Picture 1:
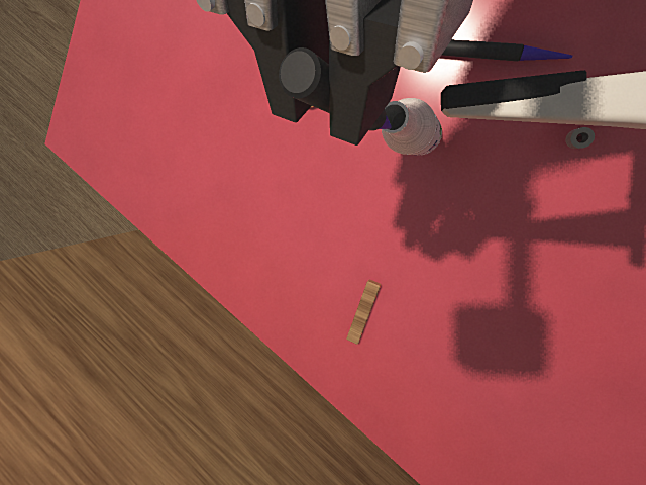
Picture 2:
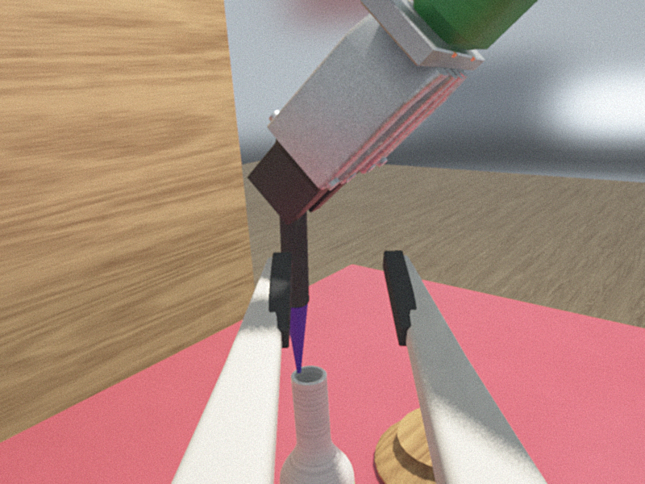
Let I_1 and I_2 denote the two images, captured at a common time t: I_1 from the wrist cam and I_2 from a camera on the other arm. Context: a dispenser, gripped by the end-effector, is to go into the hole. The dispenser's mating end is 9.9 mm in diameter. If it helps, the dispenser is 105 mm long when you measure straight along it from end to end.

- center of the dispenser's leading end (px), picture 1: x=389, y=126
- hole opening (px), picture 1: x=393, y=117
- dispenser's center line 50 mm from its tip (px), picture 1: x=362, y=110
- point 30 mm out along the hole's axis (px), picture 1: x=380, y=109
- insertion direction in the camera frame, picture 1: [0.36, -0.22, 0.91]
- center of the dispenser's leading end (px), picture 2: x=298, y=372
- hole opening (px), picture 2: x=308, y=374
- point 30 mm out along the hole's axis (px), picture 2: x=303, y=311
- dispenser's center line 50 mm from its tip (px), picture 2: x=294, y=263
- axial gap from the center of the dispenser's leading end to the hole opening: 0.2 mm
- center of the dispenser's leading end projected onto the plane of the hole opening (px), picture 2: x=298, y=372
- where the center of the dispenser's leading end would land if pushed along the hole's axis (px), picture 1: x=389, y=126

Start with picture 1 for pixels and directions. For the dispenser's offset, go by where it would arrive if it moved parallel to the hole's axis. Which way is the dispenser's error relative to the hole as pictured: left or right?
Left

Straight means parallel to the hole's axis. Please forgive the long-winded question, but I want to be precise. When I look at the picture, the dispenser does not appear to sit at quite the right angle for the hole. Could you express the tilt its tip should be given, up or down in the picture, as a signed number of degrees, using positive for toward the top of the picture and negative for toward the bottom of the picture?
+2.2°

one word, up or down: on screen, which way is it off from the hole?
down

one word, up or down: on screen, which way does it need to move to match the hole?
up

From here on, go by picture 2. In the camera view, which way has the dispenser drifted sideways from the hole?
To the left

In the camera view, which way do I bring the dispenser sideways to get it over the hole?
To the right
